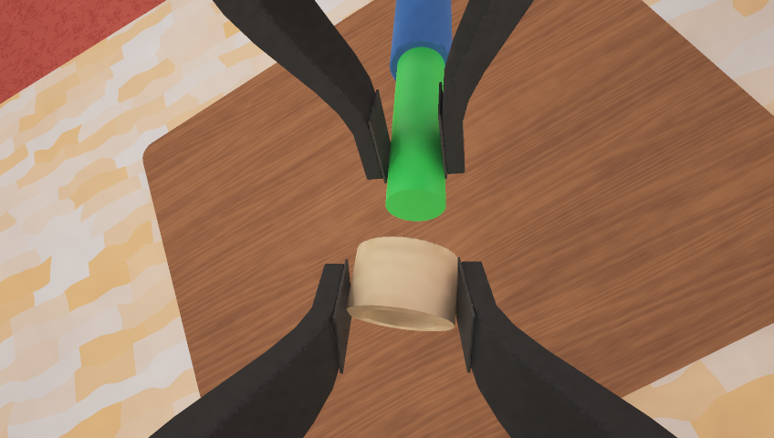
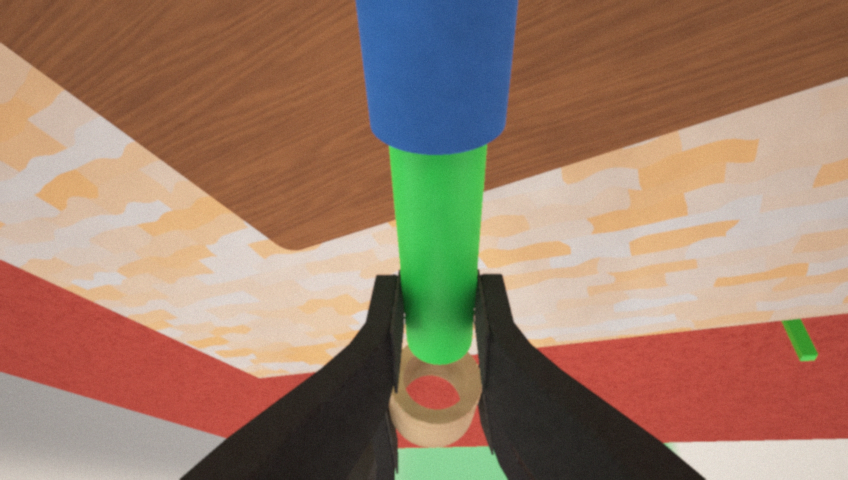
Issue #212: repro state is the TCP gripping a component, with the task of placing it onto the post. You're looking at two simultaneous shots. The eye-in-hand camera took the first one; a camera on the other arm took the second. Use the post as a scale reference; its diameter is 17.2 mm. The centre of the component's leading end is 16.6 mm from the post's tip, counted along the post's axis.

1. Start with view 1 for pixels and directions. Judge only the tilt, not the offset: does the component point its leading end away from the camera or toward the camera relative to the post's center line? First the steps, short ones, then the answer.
If it were straight, the component would be seen about 65° from end-on
It's seen about 70° from end-on
Its rear end leans 70 - 65 = 5° away from the camera, so its leading end points toward the camera
=> Toward

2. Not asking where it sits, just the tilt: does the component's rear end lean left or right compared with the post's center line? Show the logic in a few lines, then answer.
Leading end at x=407, y=256
10 mm back along its center line: x=402, y=294
If it were straight, that would be at x=405, y=293
The difference has a component of 3.2 px left
At about 4.02 px/mm, that's 3.2 / 4.02 = 0.8 mm
Its rear end leans asin(0.8 / 10) = 5° that way, so its leading end points right
=> Left

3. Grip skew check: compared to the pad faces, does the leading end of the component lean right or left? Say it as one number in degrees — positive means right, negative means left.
9

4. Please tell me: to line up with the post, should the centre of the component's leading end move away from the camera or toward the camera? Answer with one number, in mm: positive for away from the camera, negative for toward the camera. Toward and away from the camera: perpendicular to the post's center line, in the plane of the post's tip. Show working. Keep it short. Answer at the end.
View 1: leading end at x=407, y=256, post at x=415, y=206
View 2: leading end at x=435, y=377, post at x=439, y=336
Let g be the gap along the axis, d the offset away from view 1's camera, and s the offset to the right in view 1
s ≈ -1.5 mm
In view 1 it looks 13.2 mm out along the axis: 0.85 g + 0.53 d = 13.2
In view 2 it looks 11.5 mm out along the axis: 0.6 g - 0.79 d - 0.14 s = 11.5
Solving: g = 16.6 mm, d = -1.7 mm
=> 1.7

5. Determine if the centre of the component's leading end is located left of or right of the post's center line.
Left

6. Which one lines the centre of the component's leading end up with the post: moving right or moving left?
Right
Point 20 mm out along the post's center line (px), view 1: x=412, y=271
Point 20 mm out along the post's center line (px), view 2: x=439, y=378
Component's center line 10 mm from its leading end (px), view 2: x=432, y=393
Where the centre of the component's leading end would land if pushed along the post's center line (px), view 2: x=434, y=342
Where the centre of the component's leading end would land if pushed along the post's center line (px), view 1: x=410, y=202
